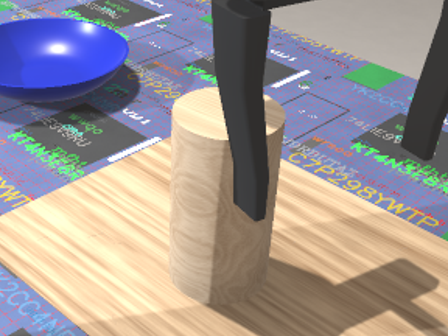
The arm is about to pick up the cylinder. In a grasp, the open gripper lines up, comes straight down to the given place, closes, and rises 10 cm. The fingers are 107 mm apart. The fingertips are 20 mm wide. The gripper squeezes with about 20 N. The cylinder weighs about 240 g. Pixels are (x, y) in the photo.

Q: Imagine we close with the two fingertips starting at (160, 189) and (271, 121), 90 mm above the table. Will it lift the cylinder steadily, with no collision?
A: Yes.
